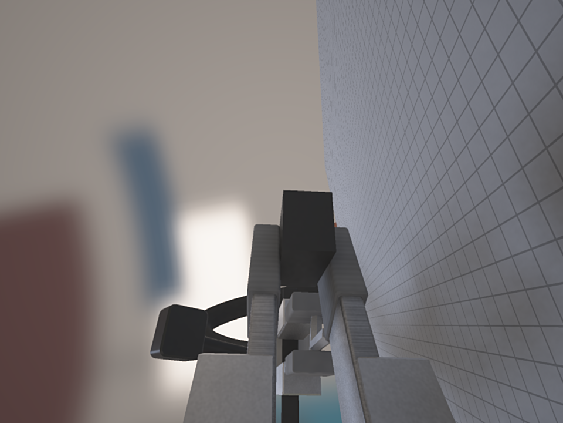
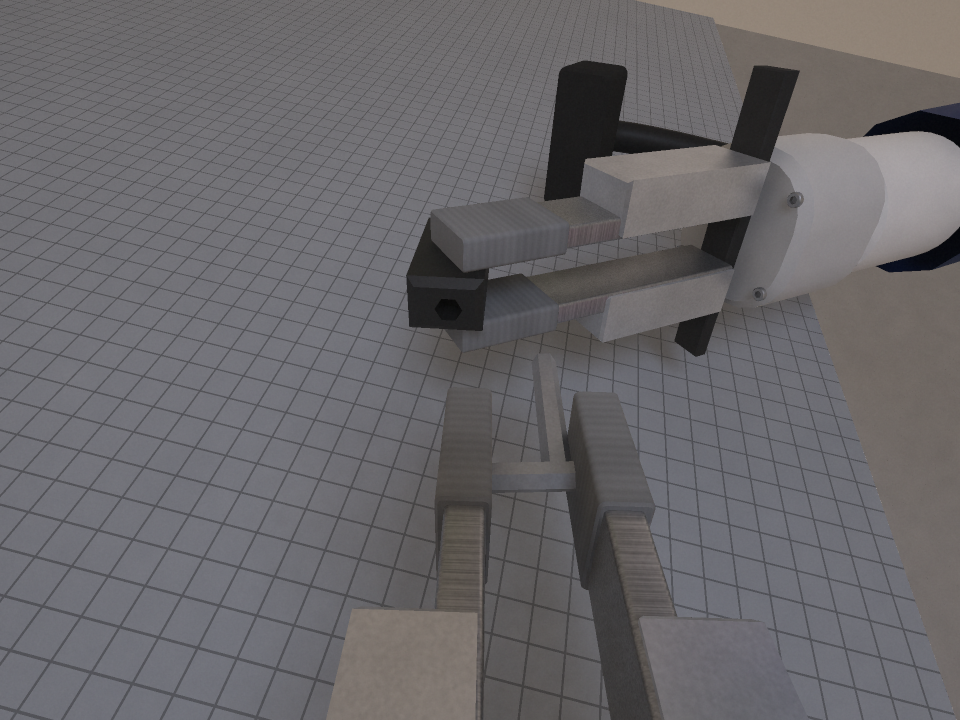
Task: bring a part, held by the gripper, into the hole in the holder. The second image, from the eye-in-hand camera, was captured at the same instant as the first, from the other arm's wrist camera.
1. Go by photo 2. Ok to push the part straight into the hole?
Not yet. Tilt the part's tail end 2 degrees to the left, pivoting on its leading end. Twist it 5 degrees clockwise, as seen from its tail end. Move the part 26.7 mm to the left and 13.1 mm toward the viewer. Then push it straight in.
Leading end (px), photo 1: (329, 333)
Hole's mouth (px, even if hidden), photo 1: (296, 266)
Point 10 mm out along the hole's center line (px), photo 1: (294, 273)
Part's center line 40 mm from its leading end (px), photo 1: (315, 345)
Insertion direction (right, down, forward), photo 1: [0.05, -0.46, -0.88]
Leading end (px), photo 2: (543, 361)
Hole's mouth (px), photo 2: (448, 309)
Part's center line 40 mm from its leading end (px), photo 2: (557, 471)
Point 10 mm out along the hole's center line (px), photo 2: (444, 329)
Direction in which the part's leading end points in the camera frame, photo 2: [0.02, -0.59, 0.81]
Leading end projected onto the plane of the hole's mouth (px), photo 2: (543, 356)
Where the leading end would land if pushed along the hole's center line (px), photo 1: (330, 332)
